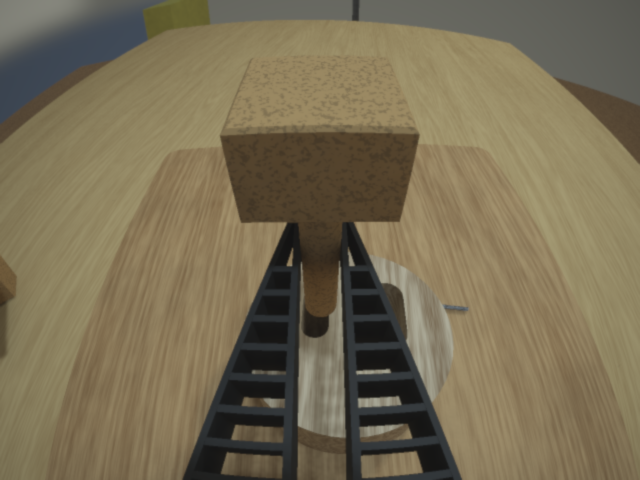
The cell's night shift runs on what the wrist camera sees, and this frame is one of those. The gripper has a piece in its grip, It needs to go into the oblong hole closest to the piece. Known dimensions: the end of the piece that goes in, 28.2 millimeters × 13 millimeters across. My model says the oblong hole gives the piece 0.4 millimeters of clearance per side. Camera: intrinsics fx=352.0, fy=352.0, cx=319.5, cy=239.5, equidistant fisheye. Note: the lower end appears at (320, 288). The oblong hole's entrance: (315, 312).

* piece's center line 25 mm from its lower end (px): (320, 252)
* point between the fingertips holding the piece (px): (320, 221)
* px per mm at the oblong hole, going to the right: 2.0

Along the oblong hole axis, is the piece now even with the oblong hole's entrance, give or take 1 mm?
no
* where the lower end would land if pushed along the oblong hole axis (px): (320, 323)
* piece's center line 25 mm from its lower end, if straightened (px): (320, 247)

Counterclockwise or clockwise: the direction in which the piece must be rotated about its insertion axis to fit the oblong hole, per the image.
clockwise

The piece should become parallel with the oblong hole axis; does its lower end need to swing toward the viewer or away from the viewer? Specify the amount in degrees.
5.4 deg toward

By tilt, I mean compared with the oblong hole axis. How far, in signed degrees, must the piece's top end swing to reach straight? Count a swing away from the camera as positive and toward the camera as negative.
+5.4°

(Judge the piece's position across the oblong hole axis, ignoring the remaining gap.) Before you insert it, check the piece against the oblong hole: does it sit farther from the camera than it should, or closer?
Closer

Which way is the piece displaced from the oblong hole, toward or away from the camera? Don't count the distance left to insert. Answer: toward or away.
toward
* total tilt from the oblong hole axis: 5.4 deg
